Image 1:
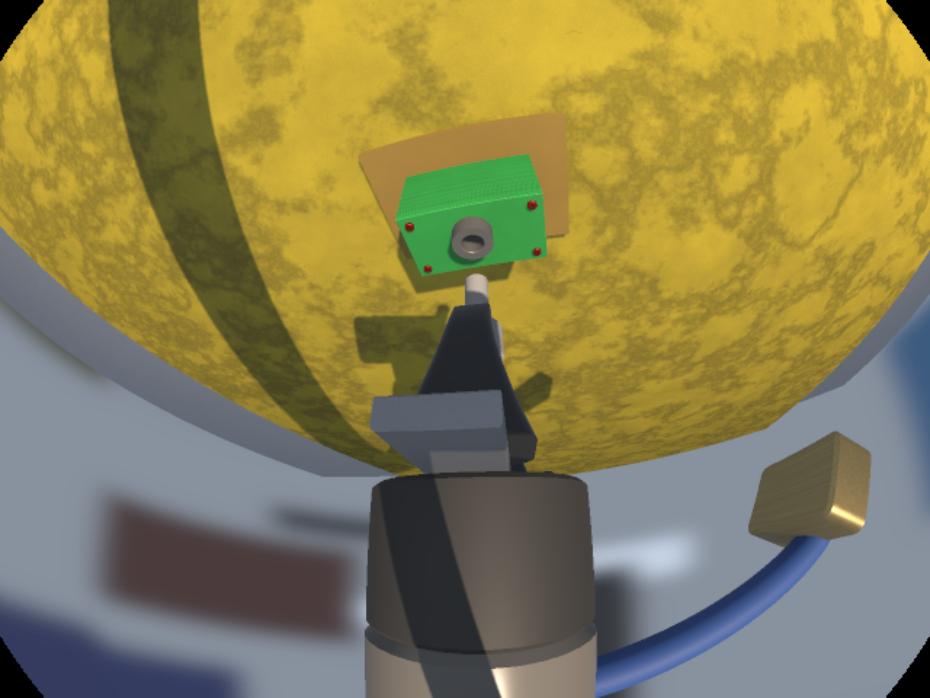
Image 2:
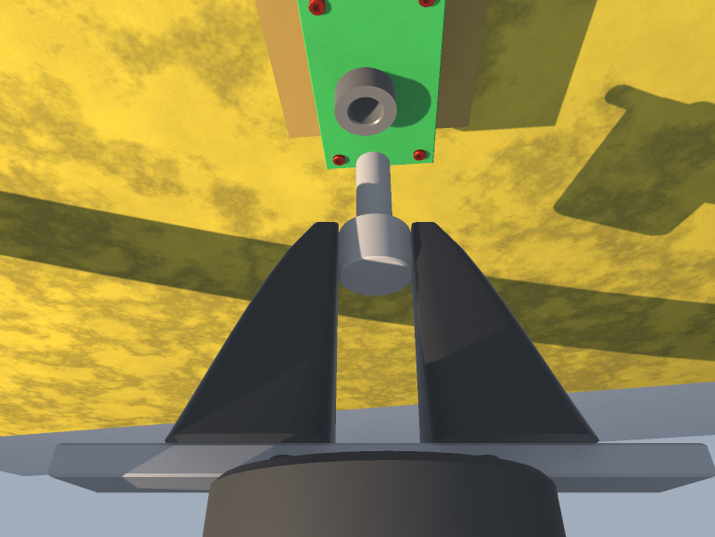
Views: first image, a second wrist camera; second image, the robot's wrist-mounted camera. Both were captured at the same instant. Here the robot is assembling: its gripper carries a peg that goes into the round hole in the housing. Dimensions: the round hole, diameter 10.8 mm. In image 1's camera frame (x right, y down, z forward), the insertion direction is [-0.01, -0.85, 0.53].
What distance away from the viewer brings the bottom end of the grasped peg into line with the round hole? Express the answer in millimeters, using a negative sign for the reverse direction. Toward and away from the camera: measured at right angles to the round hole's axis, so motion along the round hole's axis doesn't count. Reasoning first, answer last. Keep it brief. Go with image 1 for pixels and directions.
Image 1: tip at [476, 281], round hole at [472, 244]
Image 2: tip at [373, 163], round hole at [365, 112]
Let g be the gap along the axis, d the offset away from image 1's camera, and s the offset to the right in image 1
s ≈ 1.0 mm
In image 1 it looks 16.5 mm out along the axis: 0.65 g + 0.76 d = 16.5
In image 2 it looks 1.7 mm across the axis (right is positive): 0.99 d + 0.14 s = 1.7
Solving: g = 23.5 mm, d = 1.6 mm
Answer: -1.6

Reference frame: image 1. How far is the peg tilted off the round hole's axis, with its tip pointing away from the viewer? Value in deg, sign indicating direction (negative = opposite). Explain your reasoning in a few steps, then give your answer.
Tip at [476, 281]
10 mm back along its center line: [476, 299]
If it were straight, that would be at [477, 299]
The difference has a component of 0.2 px toward the viewer
At about 1.54 px/mm, that's 0.2 / 1.54 = 0.1 mm
Its rear end leans asin(0.1 / 10) = 1° that way, so its tip points away from the viewer
Answer: 1
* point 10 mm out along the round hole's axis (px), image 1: [473, 258]
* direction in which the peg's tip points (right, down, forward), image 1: [0.00, -0.84, 0.54]
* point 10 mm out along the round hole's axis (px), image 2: [366, 133]
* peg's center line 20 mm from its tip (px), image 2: [374, 217]
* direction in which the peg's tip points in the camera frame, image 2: [0.00, -0.84, 0.54]
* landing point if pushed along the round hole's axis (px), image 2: [370, 110]
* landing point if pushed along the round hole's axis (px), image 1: [474, 246]

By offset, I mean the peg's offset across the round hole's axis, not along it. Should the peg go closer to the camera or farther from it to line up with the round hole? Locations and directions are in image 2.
Farther

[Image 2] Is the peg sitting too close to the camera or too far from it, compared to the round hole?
Too close

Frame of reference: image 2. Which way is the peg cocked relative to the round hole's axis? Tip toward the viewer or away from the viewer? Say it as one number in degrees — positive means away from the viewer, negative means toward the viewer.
0
